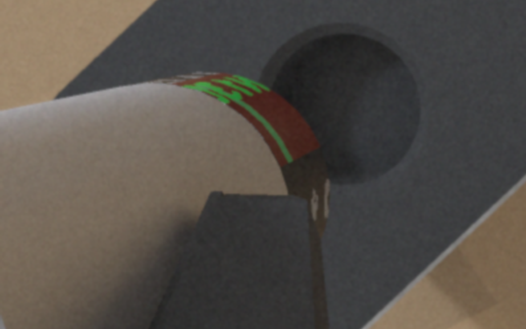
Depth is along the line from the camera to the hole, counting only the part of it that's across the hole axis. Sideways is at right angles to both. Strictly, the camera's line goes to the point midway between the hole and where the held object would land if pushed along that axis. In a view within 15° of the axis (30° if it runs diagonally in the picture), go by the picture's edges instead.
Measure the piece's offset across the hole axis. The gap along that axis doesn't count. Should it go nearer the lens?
No

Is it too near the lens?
Yes

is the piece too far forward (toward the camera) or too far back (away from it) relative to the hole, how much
too far forward, 6.2 mm
